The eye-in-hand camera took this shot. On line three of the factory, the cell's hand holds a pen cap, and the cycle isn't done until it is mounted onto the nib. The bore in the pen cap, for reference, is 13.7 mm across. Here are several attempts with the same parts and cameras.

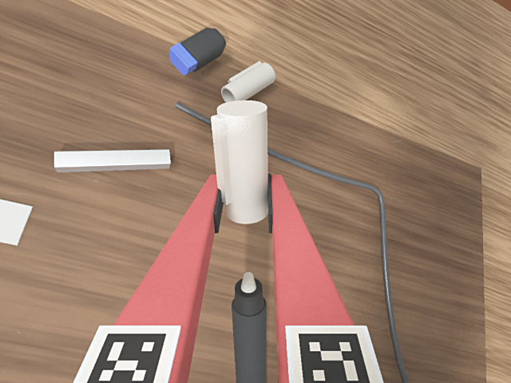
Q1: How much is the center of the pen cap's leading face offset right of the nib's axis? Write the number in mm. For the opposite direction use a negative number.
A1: 0.2
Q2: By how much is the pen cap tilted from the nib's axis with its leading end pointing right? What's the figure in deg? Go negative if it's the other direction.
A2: 1.1
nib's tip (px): (248, 275)
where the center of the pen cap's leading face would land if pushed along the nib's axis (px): (248, 264)

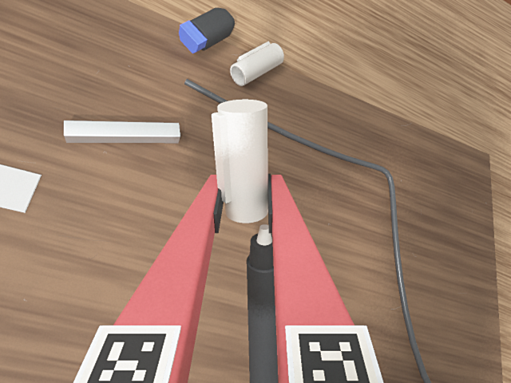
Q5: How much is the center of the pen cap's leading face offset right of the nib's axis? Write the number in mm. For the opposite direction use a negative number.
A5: -6.9
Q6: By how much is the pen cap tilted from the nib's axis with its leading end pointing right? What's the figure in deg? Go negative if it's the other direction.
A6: 0.9
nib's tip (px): (264, 227)
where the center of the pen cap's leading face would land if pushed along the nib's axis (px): (247, 228)

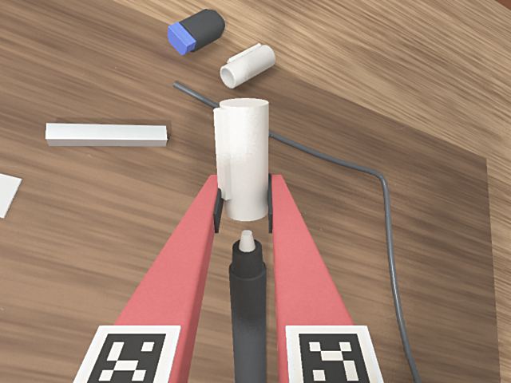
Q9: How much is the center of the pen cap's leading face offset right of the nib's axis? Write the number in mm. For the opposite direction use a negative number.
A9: 0.1
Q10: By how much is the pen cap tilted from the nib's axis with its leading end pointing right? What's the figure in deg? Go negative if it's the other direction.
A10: -0.1
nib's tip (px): (246, 232)
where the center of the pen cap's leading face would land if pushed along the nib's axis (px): (246, 225)

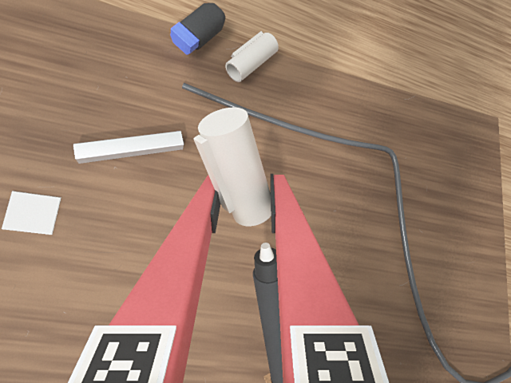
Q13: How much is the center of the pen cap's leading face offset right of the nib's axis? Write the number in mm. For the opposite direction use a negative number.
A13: -2.7
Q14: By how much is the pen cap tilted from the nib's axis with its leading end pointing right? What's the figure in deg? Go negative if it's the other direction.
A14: 7.5
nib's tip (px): (265, 245)
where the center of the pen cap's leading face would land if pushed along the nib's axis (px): (259, 251)

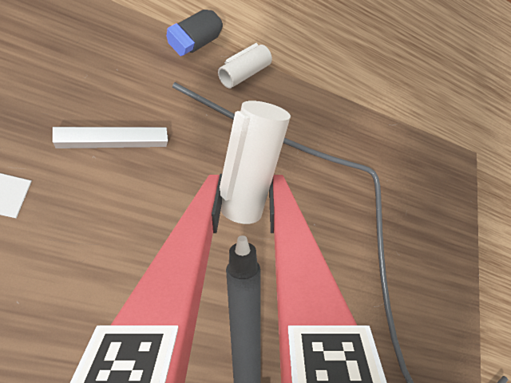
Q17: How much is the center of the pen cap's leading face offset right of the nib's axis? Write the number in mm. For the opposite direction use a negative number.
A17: -0.2
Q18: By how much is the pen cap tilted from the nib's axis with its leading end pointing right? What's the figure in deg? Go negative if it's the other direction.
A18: -13.5
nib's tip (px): (242, 238)
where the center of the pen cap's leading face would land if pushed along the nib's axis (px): (241, 243)

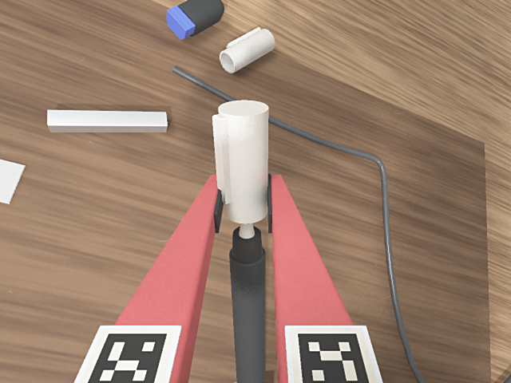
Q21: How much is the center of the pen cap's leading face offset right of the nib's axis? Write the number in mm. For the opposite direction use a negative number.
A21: 0.0
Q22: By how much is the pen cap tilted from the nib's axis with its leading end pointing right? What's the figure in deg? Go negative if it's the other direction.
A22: 0.0
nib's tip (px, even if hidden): (246, 220)
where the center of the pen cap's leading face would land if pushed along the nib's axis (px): (246, 220)

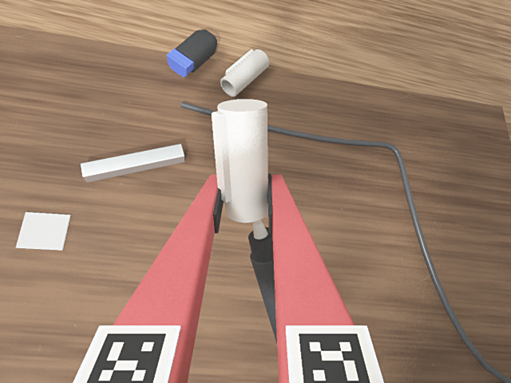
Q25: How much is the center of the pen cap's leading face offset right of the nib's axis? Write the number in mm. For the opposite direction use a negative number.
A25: -2.8
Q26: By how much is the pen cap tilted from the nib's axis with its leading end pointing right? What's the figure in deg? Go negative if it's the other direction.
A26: -11.9
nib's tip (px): (257, 222)
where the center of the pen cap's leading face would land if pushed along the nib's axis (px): (255, 239)

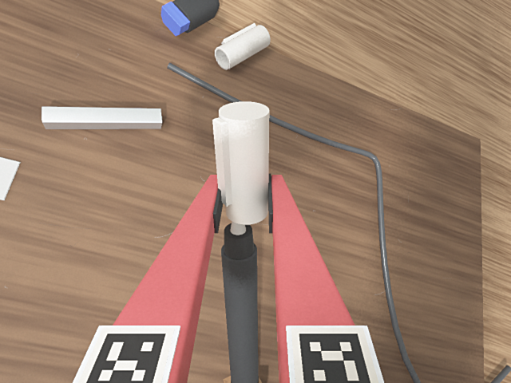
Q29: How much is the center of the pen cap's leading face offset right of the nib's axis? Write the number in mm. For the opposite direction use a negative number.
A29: 3.7
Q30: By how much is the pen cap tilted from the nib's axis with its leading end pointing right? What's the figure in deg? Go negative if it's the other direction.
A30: 0.2
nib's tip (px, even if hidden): (237, 216)
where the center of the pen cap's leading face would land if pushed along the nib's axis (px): (247, 218)
